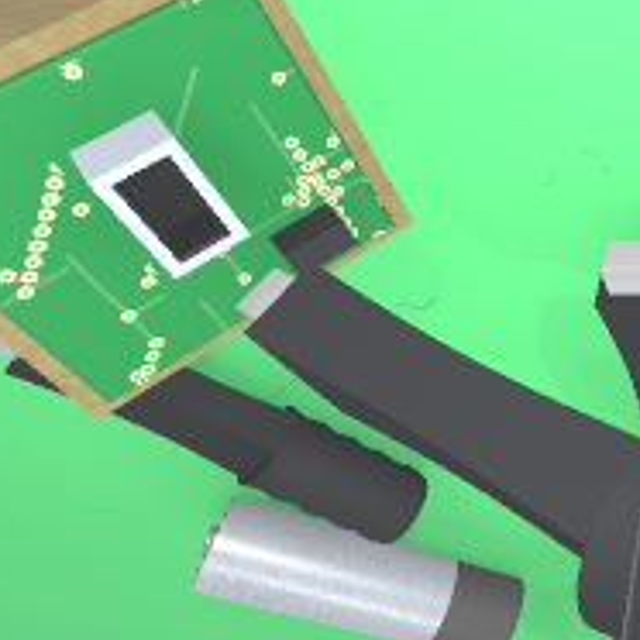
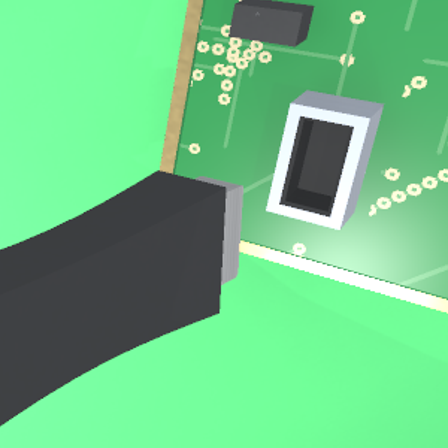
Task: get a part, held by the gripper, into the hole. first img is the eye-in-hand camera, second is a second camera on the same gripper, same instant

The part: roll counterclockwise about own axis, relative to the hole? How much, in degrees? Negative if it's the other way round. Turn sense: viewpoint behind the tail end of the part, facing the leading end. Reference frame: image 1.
7

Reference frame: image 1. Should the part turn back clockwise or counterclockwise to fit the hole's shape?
clockwise

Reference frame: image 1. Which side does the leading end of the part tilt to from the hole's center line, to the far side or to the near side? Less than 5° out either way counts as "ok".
ok

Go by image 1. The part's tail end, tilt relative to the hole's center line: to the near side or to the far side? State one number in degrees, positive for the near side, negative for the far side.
4

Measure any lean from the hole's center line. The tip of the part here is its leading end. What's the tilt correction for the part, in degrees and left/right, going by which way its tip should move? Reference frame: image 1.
14° right

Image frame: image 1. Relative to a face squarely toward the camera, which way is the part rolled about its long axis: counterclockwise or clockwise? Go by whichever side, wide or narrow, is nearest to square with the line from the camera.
clockwise
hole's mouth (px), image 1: (174, 211)
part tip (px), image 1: (290, 318)
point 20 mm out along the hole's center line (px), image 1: (241, 306)
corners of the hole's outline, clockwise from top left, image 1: (117, 186), (167, 160), (226, 233), (182, 259)
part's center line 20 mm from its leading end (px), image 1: (421, 395)
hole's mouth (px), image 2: (315, 166)
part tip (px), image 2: (221, 225)
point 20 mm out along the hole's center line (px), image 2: (264, 217)
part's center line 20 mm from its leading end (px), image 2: (106, 281)
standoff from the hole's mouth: 25 mm
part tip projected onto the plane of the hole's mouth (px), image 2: (290, 161)
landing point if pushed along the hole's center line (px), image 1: (200, 196)

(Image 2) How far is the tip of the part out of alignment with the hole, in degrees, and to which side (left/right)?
14 degrees, right

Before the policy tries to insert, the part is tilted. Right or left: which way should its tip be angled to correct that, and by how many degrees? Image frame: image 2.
Left, 14 degrees
